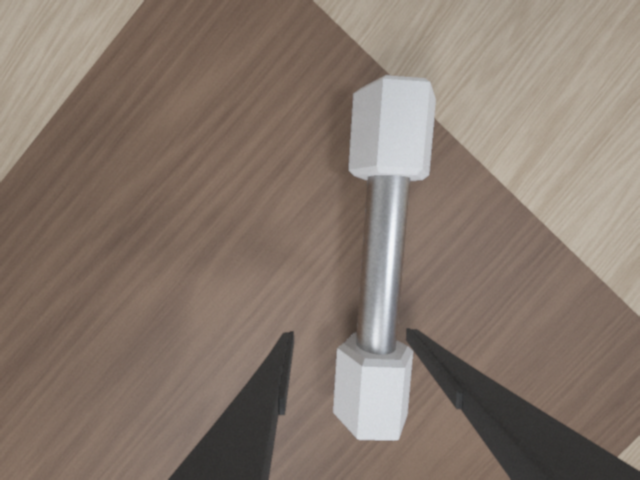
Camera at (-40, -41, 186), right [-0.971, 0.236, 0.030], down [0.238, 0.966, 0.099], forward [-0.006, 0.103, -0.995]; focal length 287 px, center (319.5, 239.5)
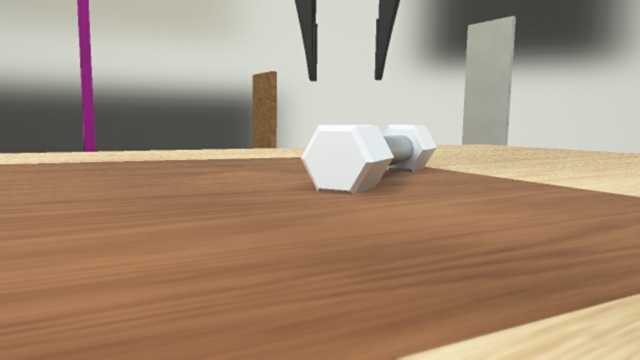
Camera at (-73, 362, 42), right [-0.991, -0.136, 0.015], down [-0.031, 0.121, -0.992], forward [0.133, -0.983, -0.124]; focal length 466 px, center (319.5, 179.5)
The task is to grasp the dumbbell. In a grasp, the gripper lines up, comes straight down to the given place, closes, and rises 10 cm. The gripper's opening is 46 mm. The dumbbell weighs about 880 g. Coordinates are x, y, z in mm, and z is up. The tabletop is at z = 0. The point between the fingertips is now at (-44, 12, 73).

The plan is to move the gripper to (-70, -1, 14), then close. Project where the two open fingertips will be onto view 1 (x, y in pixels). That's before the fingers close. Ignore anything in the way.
(336, 264) and (410, 263)

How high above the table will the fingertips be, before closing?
14 mm

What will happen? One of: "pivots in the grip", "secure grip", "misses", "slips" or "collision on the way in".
secure grip
